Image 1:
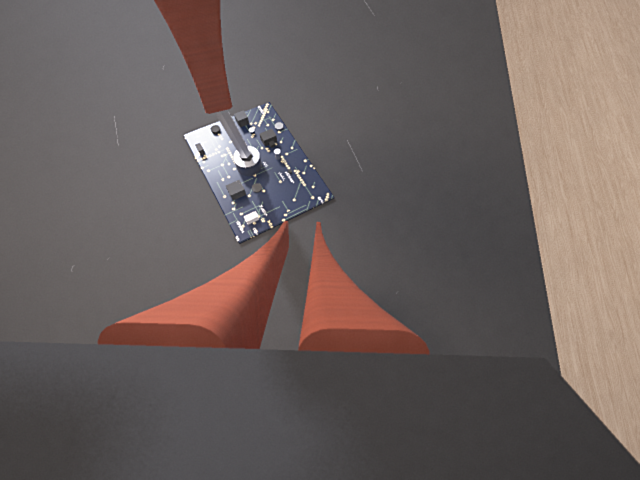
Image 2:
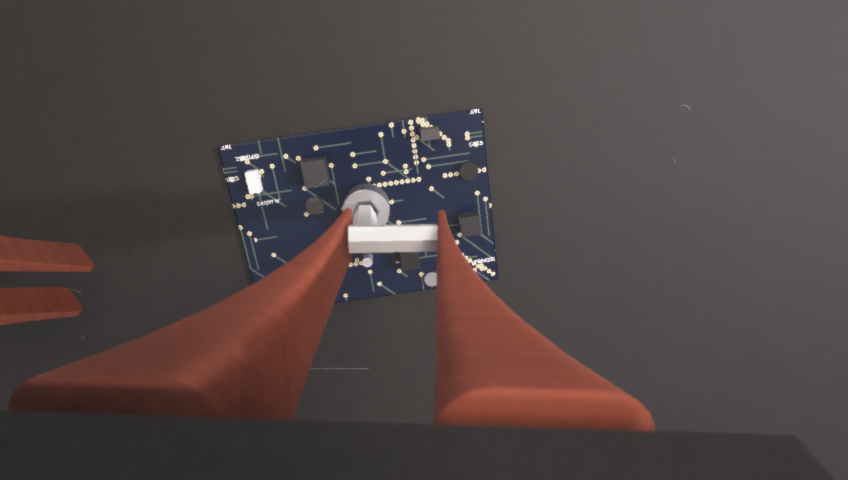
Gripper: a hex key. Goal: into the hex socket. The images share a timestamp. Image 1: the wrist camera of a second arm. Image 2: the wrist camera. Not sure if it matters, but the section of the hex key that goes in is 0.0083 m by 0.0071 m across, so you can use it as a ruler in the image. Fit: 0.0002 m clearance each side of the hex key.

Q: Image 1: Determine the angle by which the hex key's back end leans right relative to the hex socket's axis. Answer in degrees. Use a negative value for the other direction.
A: -10

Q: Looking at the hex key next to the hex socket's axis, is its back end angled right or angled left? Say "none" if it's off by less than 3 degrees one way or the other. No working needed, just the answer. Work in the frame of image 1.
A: left

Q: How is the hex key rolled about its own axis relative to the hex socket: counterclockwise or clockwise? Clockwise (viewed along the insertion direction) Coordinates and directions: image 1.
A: clockwise
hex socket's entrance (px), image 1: [246, 156]
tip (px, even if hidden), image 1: [245, 154]
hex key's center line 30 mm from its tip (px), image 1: [228, 123]
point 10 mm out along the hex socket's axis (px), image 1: [243, 146]
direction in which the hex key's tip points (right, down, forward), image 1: [0.15, 0.39, 0.91]
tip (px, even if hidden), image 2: [365, 214]
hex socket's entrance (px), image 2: [365, 213]
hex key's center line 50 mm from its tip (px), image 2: [364, 234]
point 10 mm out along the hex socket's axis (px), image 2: [364, 220]
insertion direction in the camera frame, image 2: [-0.06, -0.32, 0.94]
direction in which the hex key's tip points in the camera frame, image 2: [-0.10, -0.16, 0.98]
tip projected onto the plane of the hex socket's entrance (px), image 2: [365, 212]
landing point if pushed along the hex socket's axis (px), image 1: [246, 156]

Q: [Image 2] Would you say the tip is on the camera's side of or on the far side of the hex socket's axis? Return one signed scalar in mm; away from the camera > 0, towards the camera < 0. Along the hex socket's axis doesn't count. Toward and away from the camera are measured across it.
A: 0

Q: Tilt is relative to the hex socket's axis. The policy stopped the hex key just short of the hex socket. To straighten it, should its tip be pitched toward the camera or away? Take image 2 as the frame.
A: Its tip should be pitched toward the camera.

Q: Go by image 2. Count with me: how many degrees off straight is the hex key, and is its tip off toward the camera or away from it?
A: 10 degrees, away from the camera.
